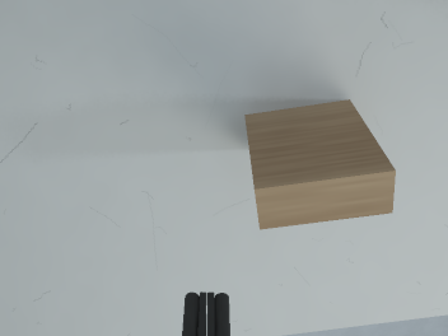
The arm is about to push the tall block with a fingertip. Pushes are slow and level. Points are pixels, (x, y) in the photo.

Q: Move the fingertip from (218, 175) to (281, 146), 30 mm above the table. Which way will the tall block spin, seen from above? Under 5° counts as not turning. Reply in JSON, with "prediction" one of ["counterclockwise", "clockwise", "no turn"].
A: {"prediction": "clockwise"}
